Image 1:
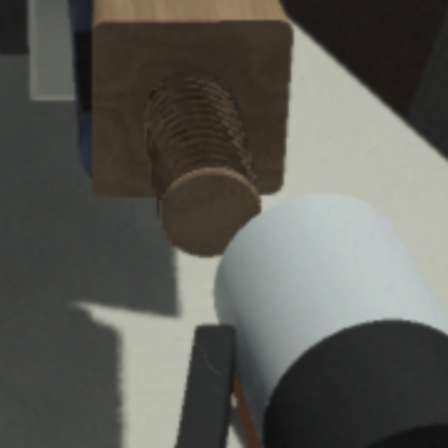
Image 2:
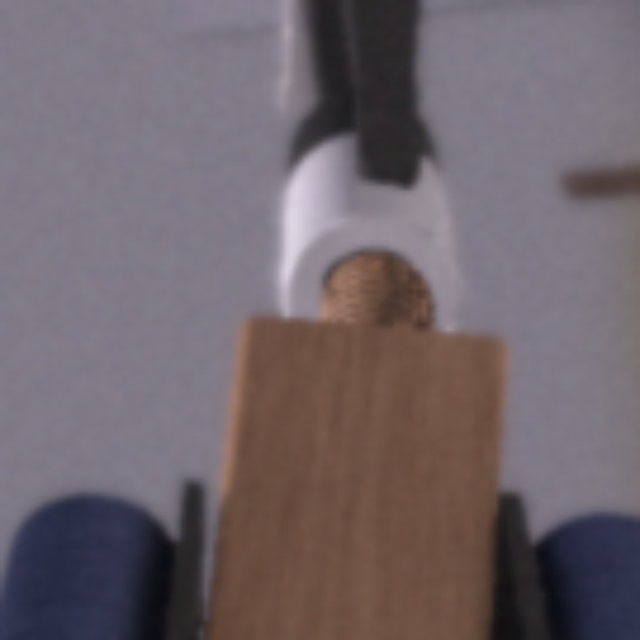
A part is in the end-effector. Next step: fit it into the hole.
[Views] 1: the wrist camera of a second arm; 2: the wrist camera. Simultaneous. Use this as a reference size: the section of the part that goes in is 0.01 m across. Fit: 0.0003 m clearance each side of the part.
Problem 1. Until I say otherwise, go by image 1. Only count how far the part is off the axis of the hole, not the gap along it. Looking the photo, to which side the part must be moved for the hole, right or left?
Right
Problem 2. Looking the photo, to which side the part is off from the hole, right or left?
Left
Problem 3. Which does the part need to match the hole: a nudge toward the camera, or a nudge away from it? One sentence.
It needs a nudge away from the camera.
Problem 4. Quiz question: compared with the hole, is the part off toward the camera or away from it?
Toward it
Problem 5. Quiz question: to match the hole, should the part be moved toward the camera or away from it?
Away from it
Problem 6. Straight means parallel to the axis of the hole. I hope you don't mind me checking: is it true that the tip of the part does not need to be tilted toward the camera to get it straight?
No
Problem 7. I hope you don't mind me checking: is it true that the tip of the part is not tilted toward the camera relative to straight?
Yes
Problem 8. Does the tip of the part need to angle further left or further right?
Further right
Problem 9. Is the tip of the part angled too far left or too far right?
Too far left
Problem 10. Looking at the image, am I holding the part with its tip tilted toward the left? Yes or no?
Yes
